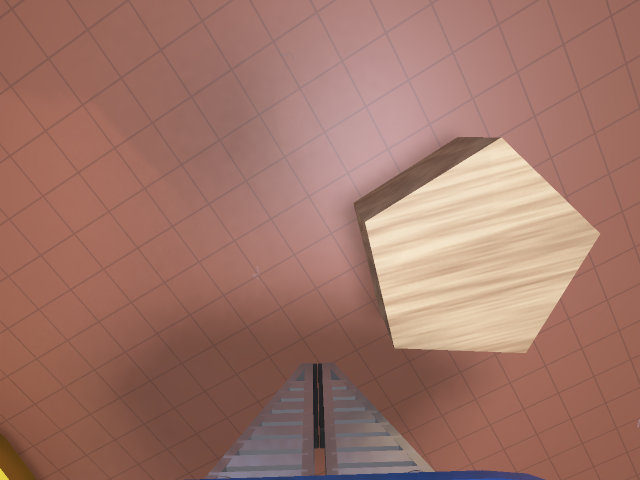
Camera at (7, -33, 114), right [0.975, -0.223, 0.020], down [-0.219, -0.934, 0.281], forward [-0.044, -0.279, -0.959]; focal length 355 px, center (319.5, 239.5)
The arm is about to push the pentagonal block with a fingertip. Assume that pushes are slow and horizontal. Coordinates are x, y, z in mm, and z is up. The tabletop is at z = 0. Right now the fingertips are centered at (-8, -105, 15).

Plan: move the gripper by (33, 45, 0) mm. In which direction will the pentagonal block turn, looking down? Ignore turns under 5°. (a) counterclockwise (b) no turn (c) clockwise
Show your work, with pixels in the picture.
The push goes from (317, 372) to (393, 218).
In the picture, it goes mostly up.
The center of mass is at (457, 249).
The push's line passes left of the center of mass.
Pushing up, left of the center of mass, turns it clockwise.
Answer: c
